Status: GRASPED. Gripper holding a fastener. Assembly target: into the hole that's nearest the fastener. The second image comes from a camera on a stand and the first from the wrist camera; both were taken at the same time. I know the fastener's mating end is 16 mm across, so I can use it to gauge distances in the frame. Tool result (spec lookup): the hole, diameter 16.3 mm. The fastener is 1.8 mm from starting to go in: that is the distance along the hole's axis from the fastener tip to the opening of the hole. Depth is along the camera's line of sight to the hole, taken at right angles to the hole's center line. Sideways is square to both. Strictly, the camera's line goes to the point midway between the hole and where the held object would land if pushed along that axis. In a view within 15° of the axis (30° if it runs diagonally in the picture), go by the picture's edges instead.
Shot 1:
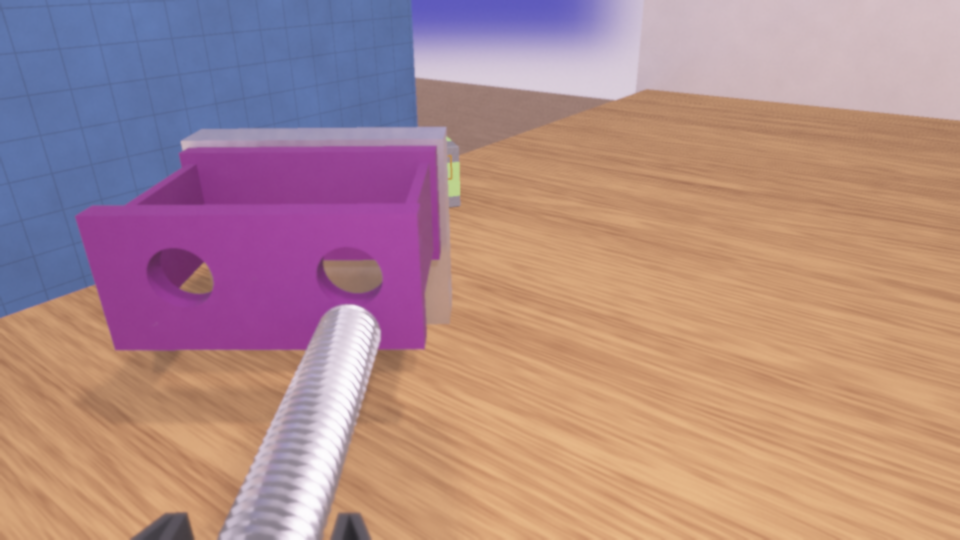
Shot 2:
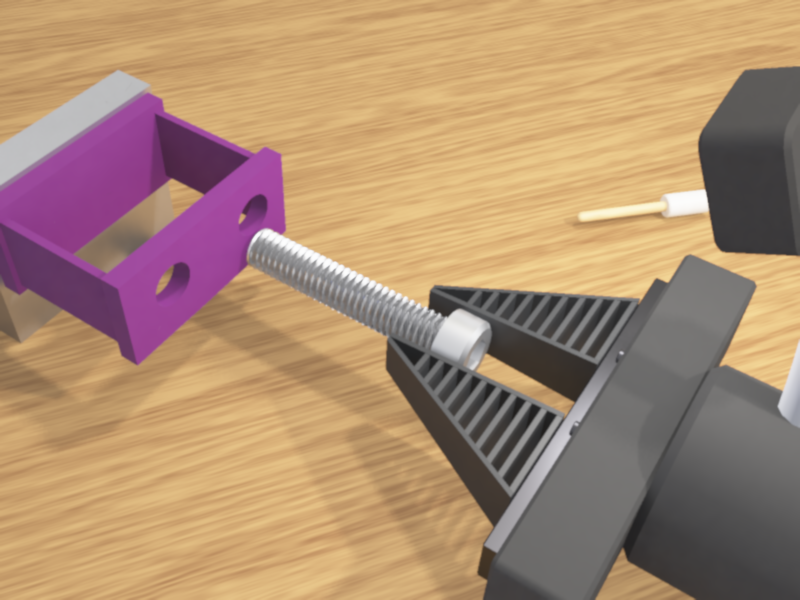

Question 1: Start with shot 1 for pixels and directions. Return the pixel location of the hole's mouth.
(349, 277)
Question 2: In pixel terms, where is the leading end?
(350, 330)
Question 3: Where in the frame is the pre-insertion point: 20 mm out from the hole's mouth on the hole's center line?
(331, 317)
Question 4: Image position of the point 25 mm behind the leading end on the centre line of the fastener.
(327, 389)
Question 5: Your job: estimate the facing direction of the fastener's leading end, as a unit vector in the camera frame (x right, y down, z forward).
[0.01, -0.43, 0.90]
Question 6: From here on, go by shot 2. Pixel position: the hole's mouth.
(253, 215)
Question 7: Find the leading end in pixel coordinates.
(258, 247)
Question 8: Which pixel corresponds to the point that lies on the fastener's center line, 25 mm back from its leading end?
(313, 274)
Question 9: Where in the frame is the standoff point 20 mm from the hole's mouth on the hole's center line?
(298, 237)
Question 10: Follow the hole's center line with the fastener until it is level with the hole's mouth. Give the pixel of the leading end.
(254, 245)
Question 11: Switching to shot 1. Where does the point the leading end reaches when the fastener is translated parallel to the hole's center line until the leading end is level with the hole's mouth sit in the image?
(351, 327)
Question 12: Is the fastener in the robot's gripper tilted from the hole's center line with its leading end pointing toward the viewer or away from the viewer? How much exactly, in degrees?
0 degrees
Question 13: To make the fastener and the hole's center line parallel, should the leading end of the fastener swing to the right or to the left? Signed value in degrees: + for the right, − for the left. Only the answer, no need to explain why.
0
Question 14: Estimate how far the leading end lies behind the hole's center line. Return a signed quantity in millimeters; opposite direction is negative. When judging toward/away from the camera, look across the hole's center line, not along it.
13
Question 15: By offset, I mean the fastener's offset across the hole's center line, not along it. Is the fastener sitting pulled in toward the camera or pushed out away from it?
Pushed out away from the camera, 13 mm.
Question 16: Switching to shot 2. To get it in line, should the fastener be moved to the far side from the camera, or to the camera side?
To the camera side, 11 mm.
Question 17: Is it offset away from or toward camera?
Away
